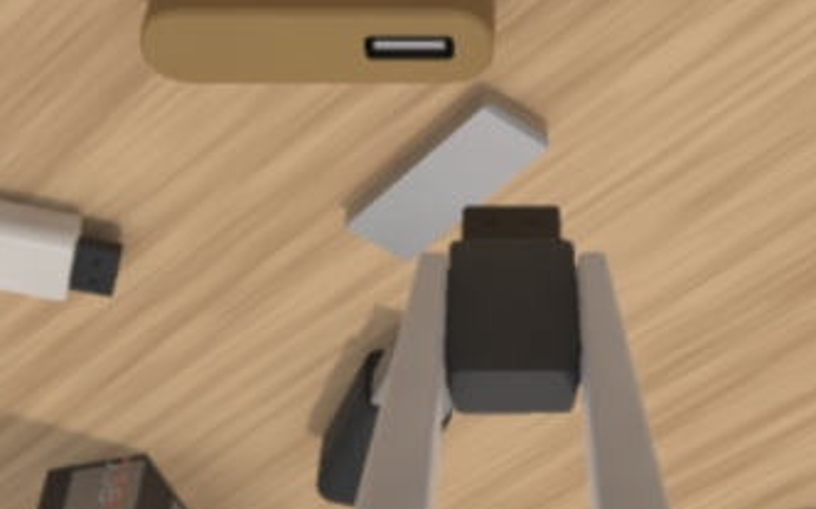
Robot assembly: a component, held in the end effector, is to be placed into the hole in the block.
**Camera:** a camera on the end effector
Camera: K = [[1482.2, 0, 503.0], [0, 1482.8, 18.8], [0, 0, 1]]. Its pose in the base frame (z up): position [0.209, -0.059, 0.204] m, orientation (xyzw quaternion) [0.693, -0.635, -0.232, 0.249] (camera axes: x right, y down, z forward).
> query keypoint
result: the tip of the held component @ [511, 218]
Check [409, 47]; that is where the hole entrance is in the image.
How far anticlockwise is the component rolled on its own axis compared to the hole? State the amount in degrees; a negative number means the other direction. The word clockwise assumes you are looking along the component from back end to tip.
0.0
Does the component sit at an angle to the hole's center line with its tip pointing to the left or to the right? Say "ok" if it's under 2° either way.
ok
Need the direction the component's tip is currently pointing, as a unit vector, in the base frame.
[-0.24, -0.01, -0.97]
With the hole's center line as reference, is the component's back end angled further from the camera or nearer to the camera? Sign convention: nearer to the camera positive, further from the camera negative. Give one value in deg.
14.1
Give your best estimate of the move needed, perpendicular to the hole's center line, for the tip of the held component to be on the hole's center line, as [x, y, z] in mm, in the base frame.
[-0.7, 17.3, 0.0]
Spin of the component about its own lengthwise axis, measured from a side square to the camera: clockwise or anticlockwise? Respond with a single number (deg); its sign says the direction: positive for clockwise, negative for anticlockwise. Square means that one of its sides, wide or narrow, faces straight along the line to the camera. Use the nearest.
0.5
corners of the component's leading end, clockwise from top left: [461, 204], [560, 203], [559, 231], [462, 232]
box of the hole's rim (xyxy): [363, 35, 454, 60]
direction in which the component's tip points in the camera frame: [0.00, -0.43, 0.90]
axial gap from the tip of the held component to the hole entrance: 38 mm
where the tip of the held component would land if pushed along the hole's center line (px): [511, 51]
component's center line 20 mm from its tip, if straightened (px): [511, 324]
